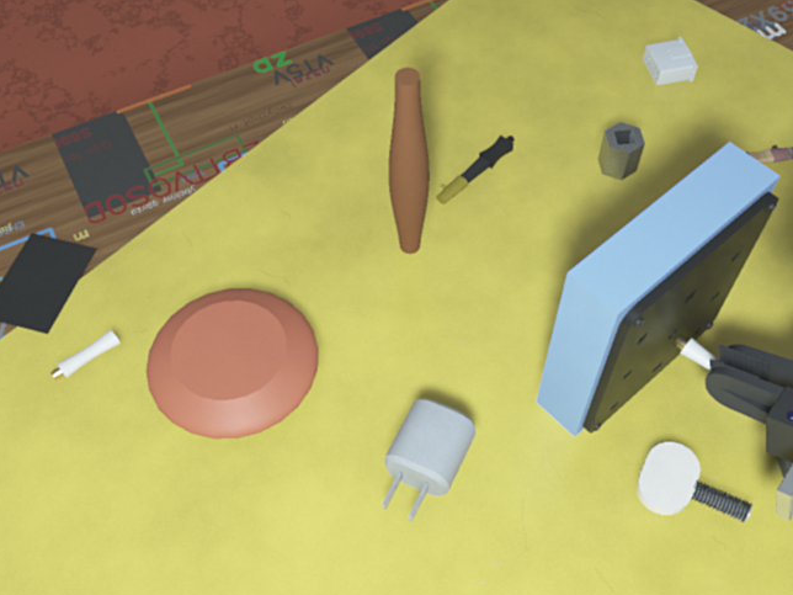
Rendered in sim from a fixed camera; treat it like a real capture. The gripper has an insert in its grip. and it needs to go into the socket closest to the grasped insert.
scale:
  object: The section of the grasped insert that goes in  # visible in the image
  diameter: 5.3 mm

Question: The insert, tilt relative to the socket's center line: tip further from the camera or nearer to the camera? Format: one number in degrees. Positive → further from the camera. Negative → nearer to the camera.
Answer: -10

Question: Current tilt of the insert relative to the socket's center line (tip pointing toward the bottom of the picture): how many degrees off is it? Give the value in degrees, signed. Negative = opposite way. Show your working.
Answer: Tip at [676, 339]
10 mm back along its center line: [696, 352]
If it were straight, that would be at [694, 353]
The difference has a component of 2.0 px toward the top of the picture
At about 2.35 px/mm, that's 2.0 / 2.35 = 0.9 mm
Its rear end leans asin(0.9 / 10) = 5° that way, so its tip points toward the bottom of the picture
Answer: +5
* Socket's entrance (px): [672, 334]
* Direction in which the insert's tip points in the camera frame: [-0.78, -0.58, 0.24]
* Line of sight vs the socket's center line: 79°
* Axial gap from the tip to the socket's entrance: 2.5 mm
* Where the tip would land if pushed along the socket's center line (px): [672, 335]
